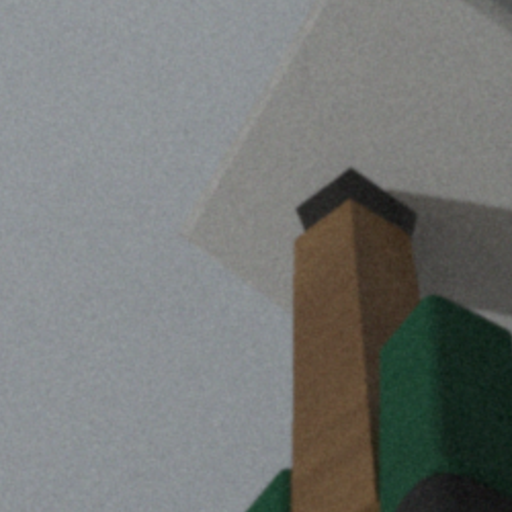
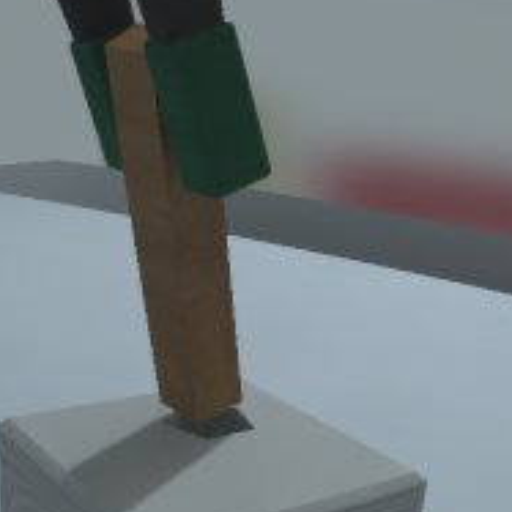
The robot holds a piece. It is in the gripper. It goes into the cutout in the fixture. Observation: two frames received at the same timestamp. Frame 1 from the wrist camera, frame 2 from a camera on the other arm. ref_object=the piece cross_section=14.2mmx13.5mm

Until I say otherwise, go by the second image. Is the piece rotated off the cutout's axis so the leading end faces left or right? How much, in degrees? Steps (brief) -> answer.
Leading end at (202, 394)
30 mm back along its center line: (183, 244)
If it were straight, that would be at (214, 222)
The difference has a component of 28.0 px left
At about 6.3 px/mm, that's 28.0 / 6.3 = 4.4 mm
Its back end leans asin(4.4 / 30) = 8° that way, so its leading end points right
Answer: right, 8 deg

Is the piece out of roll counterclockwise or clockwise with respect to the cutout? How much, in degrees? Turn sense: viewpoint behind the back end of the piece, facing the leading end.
clockwise, 3 deg

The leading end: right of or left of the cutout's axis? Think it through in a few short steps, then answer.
Leading end at (202, 394), cutout at (208, 420)
Gap along the axis ≈ 5.0 mm
Pushed straight in, it lands at (200, 420)
Its miss has a component of 7.8 px left
Scale that way ≈ 5.71 px/mm
Offset = 7.8 / 5.71 = 1.4 mm
Answer: left

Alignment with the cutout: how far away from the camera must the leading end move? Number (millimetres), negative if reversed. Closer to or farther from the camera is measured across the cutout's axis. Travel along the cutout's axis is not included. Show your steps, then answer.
The second image: leading end at (202, 394), cutout at (208, 420)
The first image: leading end at (352, 254), cutout at (357, 230)
Let g be the gap along the axis, d the offset away from the second image's camera, and s the offset to the right in the second image
s ≈ -1.4 mm
In the second image it looks 4.4 mm out along the axis: 0.93 g + 0.38 d = 4.4
In the first image it looks 2.6 mm out along the axis: 0.5 g + 0.75 d - 0.43 s = 2.6
Solving: g = 5.0 mm, d = -0.7 mm
Answer: 0.7

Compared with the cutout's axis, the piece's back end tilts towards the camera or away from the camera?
towards

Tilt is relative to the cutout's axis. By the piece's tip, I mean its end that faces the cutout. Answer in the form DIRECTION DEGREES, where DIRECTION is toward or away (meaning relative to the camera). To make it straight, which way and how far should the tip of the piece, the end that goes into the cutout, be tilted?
toward 19

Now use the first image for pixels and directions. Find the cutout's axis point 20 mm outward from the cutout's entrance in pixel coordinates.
(300, 297)

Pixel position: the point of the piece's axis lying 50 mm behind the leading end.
(370, 484)

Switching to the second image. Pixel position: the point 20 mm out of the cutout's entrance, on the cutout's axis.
(216, 310)

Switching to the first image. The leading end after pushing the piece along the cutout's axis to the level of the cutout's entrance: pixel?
(365, 239)
